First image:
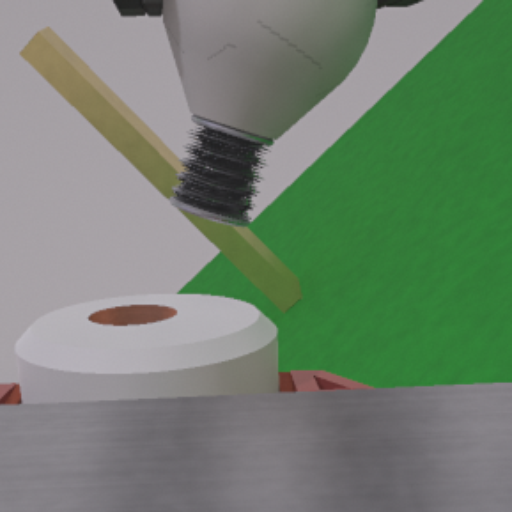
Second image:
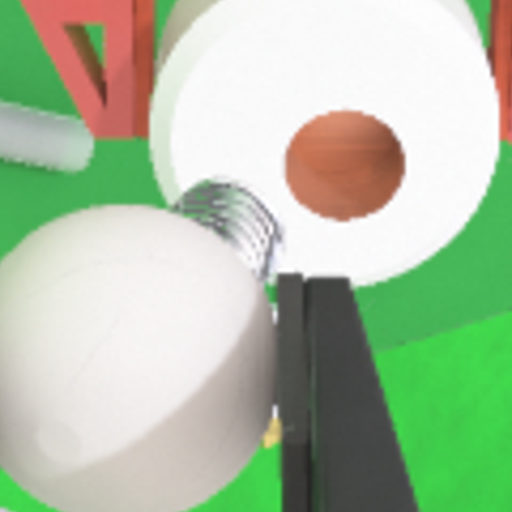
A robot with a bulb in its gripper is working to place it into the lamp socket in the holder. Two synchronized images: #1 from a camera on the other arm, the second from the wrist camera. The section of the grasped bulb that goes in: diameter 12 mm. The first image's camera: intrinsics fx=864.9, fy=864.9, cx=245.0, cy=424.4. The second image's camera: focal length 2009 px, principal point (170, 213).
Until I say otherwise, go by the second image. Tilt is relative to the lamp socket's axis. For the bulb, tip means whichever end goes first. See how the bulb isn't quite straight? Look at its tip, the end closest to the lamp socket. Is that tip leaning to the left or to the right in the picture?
Right
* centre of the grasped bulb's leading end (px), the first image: (209, 214)
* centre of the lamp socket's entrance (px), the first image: (132, 314)
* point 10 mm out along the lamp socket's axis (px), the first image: (126, 243)
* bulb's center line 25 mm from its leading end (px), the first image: (262, 23)
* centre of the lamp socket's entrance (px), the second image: (344, 166)
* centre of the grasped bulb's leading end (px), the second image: (231, 230)
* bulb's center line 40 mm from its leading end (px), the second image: (65, 433)
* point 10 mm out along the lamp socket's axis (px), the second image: (348, 207)
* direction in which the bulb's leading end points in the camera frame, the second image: [0.36, -0.40, 0.84]
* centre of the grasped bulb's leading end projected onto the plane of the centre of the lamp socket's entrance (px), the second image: (232, 174)
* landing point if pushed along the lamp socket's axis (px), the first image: (214, 309)
